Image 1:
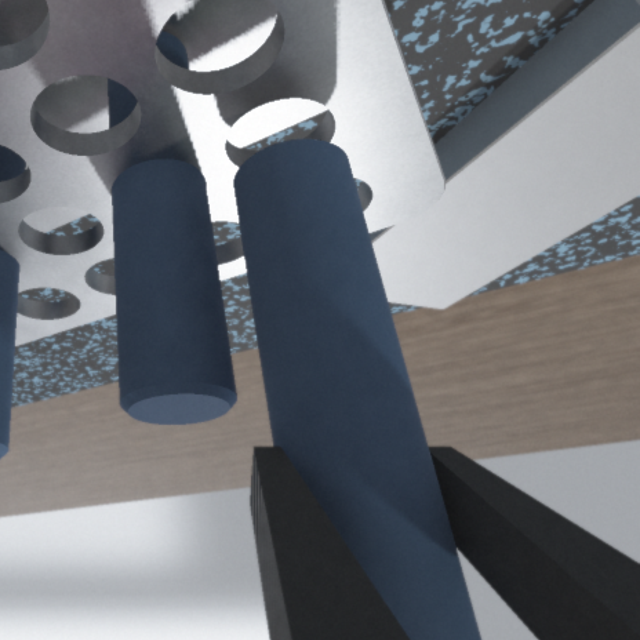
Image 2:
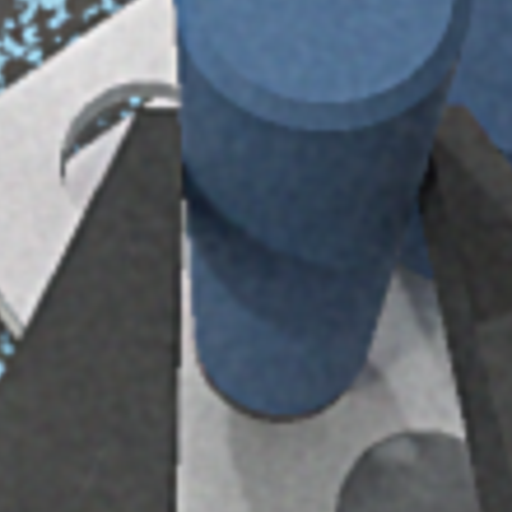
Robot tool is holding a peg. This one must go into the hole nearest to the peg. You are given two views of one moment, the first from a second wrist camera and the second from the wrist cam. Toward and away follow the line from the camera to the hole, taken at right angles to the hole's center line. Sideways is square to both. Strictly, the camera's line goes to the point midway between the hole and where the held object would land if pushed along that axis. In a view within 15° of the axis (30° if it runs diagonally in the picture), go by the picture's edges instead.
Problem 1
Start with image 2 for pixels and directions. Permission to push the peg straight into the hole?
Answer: No. Swing the peg's tail end 3° down in the image, pivoting on its tip. Move the peg 1 mm up in the image. Then guide it straight in.
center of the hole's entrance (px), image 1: (279, 138)
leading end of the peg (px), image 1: (288, 169)
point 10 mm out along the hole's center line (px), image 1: (288, 176)
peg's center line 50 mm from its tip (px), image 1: (342, 421)
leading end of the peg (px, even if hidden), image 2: (282, 326)
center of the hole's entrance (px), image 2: (279, 334)
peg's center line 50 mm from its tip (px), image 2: (298, 194)
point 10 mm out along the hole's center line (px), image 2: (282, 317)
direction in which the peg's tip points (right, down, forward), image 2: [0.00, 0.44, 0.90]
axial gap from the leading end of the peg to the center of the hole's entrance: 9 mm
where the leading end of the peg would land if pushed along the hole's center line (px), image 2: (280, 341)
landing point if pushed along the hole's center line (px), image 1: (280, 135)
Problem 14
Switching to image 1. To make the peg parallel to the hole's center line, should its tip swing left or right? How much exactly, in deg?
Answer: left, 1°
